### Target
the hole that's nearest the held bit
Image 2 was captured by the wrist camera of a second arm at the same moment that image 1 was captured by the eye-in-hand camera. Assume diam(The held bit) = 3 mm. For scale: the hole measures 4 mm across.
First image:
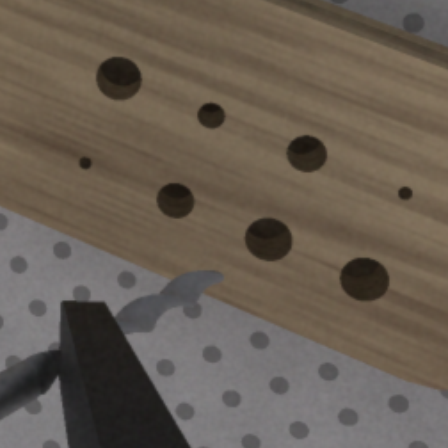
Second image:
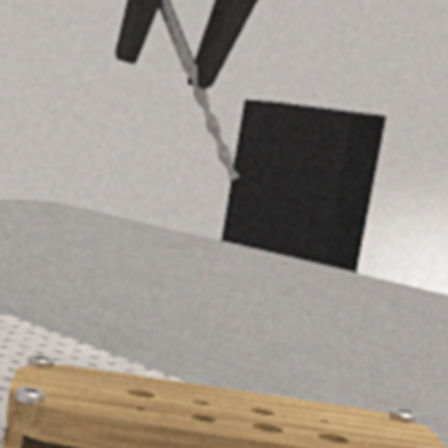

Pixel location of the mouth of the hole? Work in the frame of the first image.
[211, 115]

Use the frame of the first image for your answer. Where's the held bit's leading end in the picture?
[211, 277]

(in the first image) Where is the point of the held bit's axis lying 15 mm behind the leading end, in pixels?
[123, 326]

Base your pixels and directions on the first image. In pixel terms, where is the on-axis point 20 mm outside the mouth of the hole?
[213, 162]

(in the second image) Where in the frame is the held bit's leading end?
[233, 178]

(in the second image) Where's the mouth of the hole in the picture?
[200, 402]

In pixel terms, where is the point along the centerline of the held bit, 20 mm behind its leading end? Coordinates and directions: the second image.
[202, 99]

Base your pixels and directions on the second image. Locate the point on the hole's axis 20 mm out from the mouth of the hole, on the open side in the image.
[214, 322]

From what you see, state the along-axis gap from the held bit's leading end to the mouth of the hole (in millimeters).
54

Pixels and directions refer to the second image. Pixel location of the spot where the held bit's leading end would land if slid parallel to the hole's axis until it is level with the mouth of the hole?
[196, 401]

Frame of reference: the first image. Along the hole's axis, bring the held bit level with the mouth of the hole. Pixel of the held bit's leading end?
[205, 112]

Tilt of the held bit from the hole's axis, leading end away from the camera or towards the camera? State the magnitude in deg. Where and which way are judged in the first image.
5° away

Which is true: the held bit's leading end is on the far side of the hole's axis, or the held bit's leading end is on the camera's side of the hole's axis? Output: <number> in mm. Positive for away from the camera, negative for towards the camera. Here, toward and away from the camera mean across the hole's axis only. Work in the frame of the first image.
0

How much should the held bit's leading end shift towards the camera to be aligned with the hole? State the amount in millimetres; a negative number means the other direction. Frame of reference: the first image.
0

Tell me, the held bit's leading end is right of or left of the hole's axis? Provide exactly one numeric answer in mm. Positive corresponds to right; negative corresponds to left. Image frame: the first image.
-1

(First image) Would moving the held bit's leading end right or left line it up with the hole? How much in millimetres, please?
1 mm right
